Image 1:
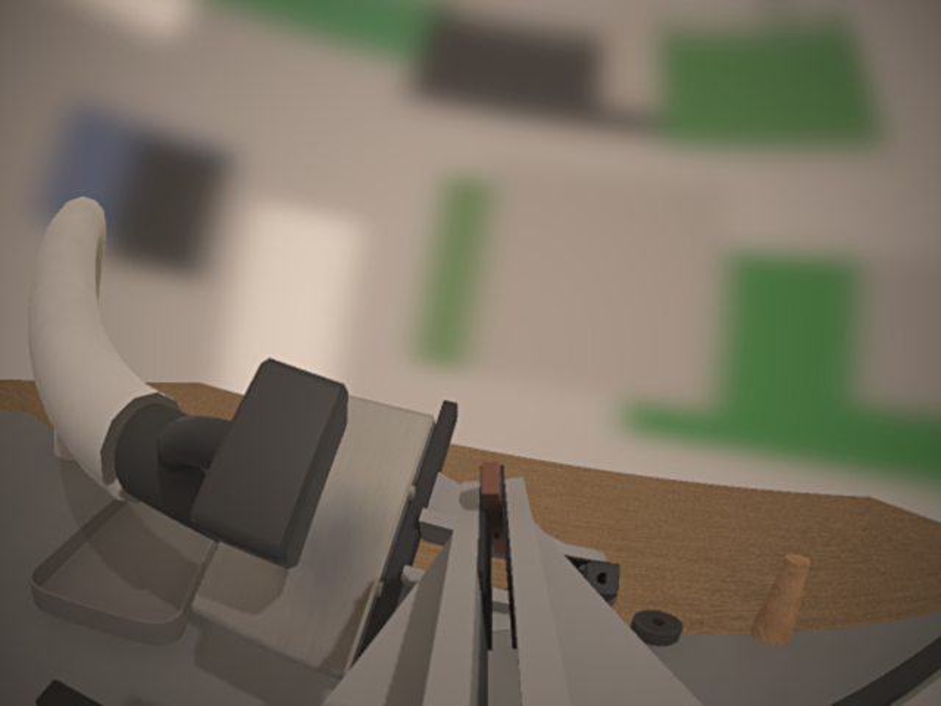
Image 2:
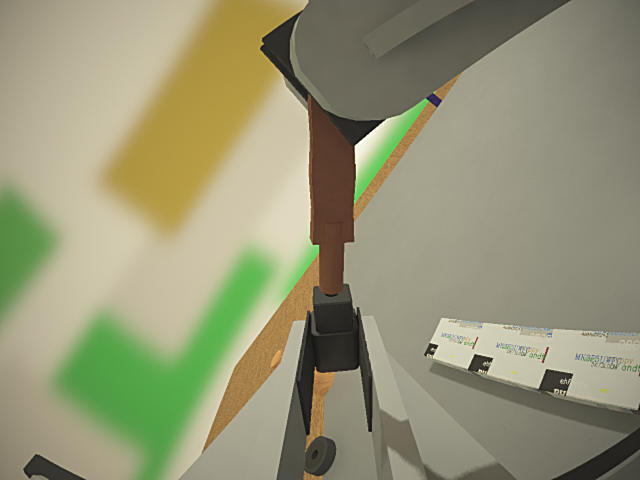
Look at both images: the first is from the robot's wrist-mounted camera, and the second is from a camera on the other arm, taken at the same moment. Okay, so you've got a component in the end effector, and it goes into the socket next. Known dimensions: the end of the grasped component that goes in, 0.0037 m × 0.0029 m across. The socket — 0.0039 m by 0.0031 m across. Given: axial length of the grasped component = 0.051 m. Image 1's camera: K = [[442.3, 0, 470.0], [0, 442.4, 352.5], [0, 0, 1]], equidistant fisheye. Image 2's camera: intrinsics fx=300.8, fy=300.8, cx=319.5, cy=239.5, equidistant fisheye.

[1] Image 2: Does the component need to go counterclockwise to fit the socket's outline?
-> No

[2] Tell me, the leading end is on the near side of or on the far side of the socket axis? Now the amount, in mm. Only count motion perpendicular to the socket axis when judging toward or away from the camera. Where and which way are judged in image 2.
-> Near side, 30.7 mm

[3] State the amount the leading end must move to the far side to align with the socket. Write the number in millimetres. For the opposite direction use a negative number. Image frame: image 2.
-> 30.7

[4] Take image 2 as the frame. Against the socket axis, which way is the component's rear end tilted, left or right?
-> Right

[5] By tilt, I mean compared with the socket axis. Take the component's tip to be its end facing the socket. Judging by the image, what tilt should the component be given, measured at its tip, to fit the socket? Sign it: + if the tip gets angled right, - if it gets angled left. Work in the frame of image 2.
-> 4°
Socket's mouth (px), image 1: (602, 578)
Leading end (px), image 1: (501, 548)
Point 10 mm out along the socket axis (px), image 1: (609, 570)
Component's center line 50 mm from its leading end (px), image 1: (490, 479)
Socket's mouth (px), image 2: (331, 293)
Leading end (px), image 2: (331, 288)
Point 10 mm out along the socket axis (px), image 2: (328, 260)
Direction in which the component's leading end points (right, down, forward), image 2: [0.01, 0.94, 0.35]
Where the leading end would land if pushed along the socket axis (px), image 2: (338, 374)
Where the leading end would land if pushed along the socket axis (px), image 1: (502, 566)

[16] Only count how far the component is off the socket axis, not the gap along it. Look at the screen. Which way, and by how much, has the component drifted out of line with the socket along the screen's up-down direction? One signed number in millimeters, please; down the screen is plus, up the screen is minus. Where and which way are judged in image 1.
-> -6.3 mm

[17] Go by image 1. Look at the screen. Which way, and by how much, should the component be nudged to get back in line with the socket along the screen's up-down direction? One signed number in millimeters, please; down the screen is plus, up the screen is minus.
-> +6.3 mm
